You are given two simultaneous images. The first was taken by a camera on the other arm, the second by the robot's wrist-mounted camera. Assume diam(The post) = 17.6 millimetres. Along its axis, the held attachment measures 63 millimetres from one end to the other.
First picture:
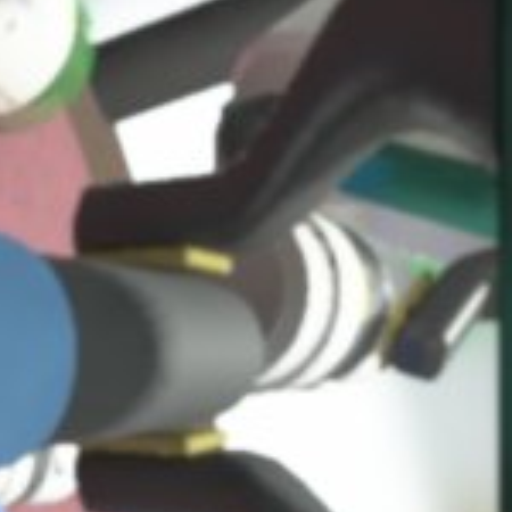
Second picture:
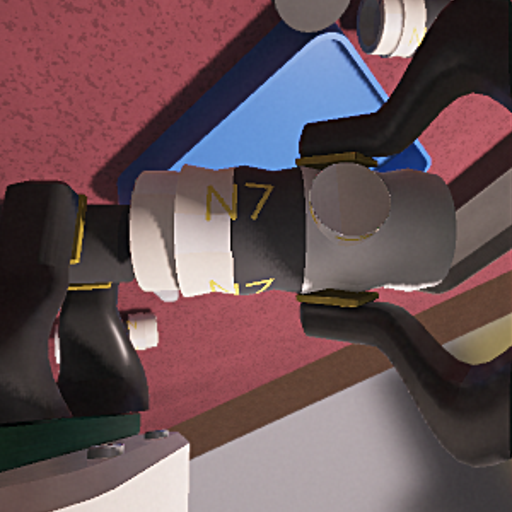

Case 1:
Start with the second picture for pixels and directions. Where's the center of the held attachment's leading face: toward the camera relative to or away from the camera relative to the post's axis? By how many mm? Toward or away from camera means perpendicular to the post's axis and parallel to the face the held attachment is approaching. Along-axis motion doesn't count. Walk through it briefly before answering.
The second picture: leading end at (146, 230), post at (130, 243)
The first picture: leading end at (215, 291), post at (196, 351)
Let g be the gap along the axis, d the offset away from the second picture's camera, and s the offset downward in the second picture
s ≈ -2.7 mm
In the second picture it looks 3.1 mm out along the axis: 0.96 g + 0.28 d = 3.1
In the first picture it looks -7.7 mm across the axis (down is positive): 0.93 d + 0.37 s = -7.7
Solving: g = 5.3 mm, d = -7.2 mm
Answer: toward, 7.2 mm
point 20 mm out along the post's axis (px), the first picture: (258, 350)
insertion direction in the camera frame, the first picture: [-0.52, 0.01, -0.86]
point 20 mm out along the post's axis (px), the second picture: (220, 242)
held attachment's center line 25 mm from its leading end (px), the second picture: (266, 230)
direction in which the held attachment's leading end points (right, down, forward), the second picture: [-0.99, 0.00, -0.15]
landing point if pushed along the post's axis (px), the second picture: (119, 230)
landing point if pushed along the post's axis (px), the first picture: (197, 288)
